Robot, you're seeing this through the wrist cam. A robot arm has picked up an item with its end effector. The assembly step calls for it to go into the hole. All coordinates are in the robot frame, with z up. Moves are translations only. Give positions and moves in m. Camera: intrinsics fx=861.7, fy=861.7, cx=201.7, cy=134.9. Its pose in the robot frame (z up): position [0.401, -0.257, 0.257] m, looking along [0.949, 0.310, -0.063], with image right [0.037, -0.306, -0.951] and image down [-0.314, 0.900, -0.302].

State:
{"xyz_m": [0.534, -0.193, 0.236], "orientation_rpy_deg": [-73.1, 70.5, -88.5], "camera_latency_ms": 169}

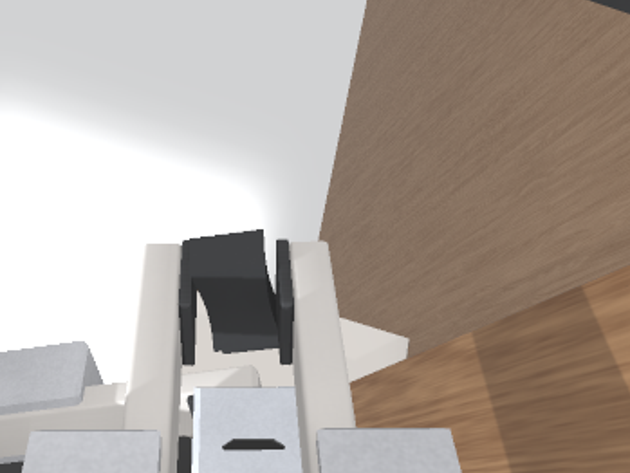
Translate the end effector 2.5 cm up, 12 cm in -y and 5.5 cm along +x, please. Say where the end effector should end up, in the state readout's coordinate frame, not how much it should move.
[0.589, -0.313, 0.261]
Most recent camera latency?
169 ms
